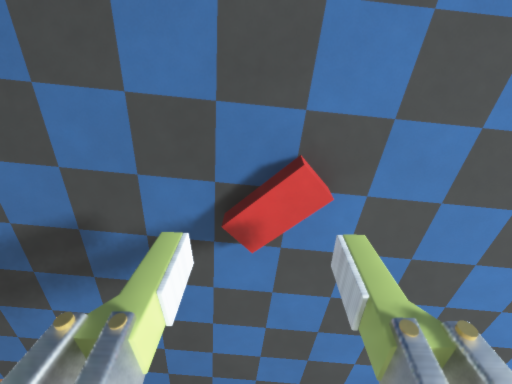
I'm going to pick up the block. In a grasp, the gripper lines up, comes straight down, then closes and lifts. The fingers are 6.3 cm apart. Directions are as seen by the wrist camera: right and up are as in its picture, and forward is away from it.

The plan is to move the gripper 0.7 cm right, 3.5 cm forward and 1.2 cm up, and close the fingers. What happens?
It's held firmly, and lifts cleanly.

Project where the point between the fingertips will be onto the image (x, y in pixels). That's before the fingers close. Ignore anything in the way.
[271, 215]
